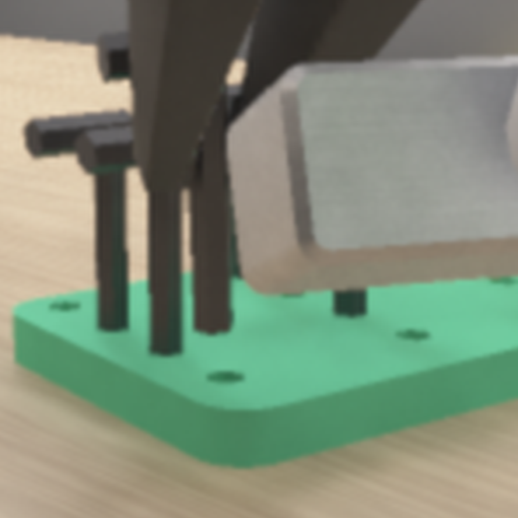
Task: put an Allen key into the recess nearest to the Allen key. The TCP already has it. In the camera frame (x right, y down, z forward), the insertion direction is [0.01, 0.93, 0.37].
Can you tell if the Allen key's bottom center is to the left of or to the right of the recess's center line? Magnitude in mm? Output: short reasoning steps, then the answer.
Bottom at (213, 329), recess at (225, 377)
Gap along the axis ≈ 11.5 mm
Pushed straight in, it lands at (213, 384)
Its miss has a component of 12.2 px to the left
Scale that way ≈ 4.97 px/mm
Offset = 12.2 / 4.97 = 2.5 mm
So: 2.5 mm left

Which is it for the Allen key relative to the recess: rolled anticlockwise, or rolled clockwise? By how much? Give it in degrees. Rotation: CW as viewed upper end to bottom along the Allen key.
Hard to tell from this view: somewhere between 38 degrees clockwise and 0 degrees. A closer look or another angle would help.

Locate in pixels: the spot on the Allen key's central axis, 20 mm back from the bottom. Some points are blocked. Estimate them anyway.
(210, 231)

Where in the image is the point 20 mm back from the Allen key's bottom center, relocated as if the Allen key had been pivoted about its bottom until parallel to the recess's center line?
(214, 228)
